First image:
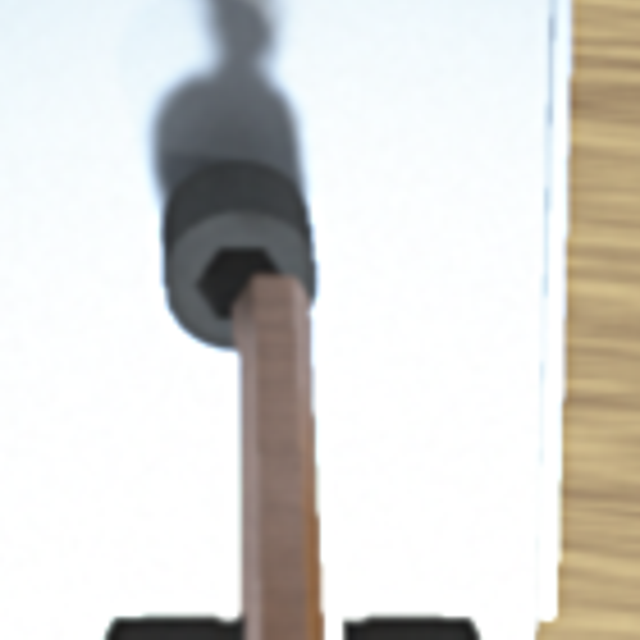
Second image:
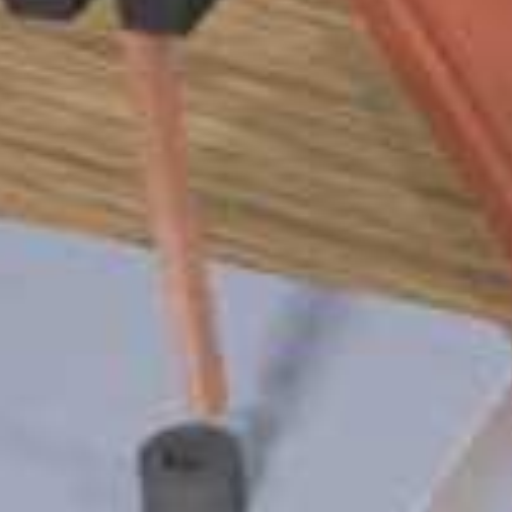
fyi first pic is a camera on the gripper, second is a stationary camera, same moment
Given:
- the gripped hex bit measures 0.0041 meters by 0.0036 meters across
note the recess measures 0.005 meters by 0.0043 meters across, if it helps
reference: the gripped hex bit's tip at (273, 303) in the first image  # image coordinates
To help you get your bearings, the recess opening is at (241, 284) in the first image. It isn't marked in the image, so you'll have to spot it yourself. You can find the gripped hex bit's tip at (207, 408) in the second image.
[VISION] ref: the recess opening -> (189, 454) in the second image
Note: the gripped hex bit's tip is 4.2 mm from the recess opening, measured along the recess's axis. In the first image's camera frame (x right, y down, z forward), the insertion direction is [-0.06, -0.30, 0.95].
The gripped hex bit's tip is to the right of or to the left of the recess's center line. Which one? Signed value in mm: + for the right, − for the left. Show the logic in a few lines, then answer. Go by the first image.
Tip at (273, 303), recess at (241, 284)
Gap along the axis ≈ 4.2 mm
Pushed straight in, it lands at (269, 263)
Its miss has a component of 30.3 px to the right
Scale that way ≈ 18.96 px/mm
Offset = 30.3 / 18.96 = 1.6 mm
So: 1.6
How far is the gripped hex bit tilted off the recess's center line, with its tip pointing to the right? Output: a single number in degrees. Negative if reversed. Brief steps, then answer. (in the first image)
Tip at (273, 303)
20 mm back along its center line: (279, 529)
If it were straight, that would be at (296, 517)
The difference has a component of 17.7 px to the left
At about 21.47 px/mm, that's 17.7 / 21.47 = 0.8 mm
Its rear end leans asin(0.8 / 20) = 2° that way, so its tip points to the right
So: 2
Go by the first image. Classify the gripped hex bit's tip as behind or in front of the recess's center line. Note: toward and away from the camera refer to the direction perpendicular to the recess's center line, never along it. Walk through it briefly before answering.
The first image: tip at (273, 303), recess at (241, 284)
The second image: tip at (207, 408), recess at (189, 454)
Let g be the gap along the axis, d the offset away from the first image's camera, and s the offset to the right in the first image
s ≈ 1.6 mm
In the first image it looks 1.1 mm out along the axis: 0.49 g + 0.87 d - 0.01 s = 1.1
In the second image it looks 3.5 mm out along the axis: 0.8 g - 0.54 d - 0.25 s = 3.5
Solving: g = 4.2 mm, d = -1.1 mm
So: in front
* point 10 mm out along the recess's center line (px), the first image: (250, 382)
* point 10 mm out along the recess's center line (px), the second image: (178, 354)
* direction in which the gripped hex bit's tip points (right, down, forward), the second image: [0.04, 0.80, 0.60]
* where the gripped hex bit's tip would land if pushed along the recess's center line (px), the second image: (212, 450)
